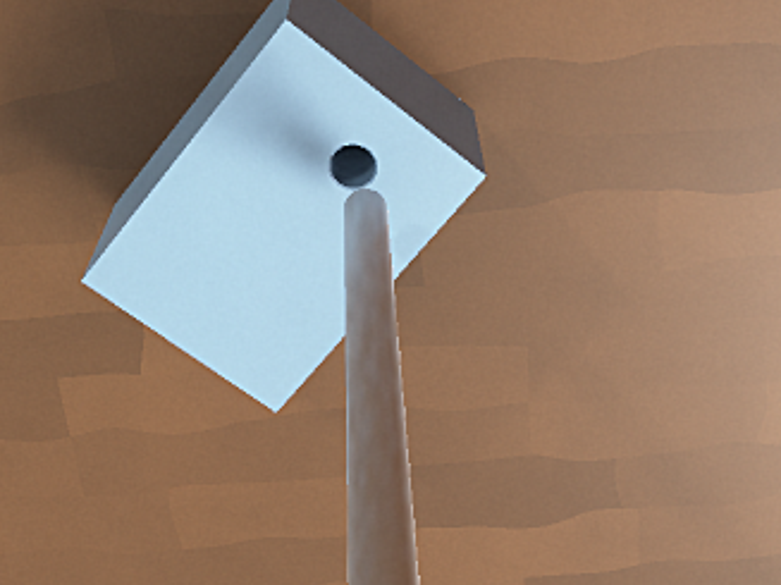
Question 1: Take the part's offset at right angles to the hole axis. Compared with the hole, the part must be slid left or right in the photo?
Left
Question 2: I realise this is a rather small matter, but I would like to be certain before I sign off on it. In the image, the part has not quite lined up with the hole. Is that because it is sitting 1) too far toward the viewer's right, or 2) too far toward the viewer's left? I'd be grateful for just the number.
1
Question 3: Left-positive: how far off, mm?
-2.2 mm
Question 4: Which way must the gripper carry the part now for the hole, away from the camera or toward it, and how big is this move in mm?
Toward the camera, 3.7 mm.
